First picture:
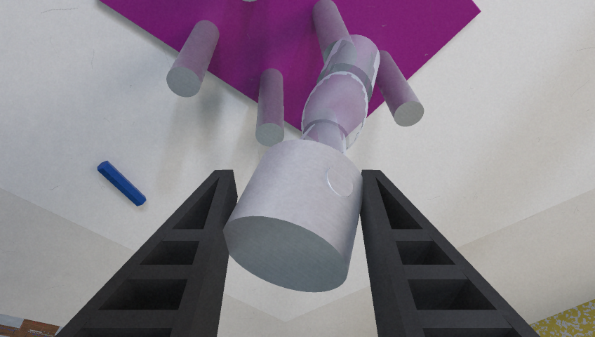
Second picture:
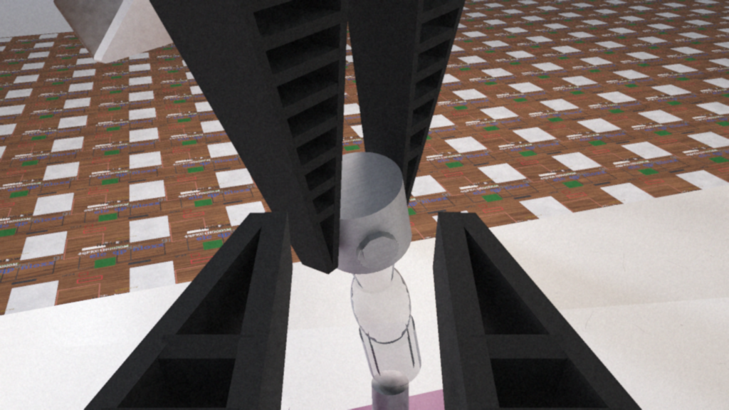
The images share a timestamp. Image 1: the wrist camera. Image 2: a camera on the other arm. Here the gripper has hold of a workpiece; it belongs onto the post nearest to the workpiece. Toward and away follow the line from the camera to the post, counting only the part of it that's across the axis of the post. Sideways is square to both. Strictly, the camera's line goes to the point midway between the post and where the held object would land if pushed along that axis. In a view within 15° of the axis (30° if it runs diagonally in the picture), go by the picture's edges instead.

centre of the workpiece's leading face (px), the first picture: (354, 58)
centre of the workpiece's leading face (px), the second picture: (395, 364)
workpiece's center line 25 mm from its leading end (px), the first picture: (342, 92)
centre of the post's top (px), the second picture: (390, 382)
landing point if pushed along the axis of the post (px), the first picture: (352, 54)
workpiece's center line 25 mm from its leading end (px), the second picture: (386, 324)
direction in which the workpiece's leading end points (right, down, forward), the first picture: [0.28, -0.68, 0.68]
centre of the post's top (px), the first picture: (340, 56)
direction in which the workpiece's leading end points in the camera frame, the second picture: [0.16, 0.71, 0.69]
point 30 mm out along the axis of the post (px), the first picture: (352, 92)

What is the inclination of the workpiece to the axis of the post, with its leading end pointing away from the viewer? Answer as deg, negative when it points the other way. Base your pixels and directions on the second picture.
18.1

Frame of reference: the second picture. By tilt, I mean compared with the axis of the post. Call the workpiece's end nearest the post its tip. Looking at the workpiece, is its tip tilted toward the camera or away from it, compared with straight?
away
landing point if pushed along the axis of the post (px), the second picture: (395, 373)

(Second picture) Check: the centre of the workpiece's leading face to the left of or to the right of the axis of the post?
right

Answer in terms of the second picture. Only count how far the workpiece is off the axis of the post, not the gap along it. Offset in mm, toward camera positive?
-4.8 mm

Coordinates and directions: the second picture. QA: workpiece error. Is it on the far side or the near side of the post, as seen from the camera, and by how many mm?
Far side, 4.8 mm
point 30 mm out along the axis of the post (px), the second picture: (389, 314)
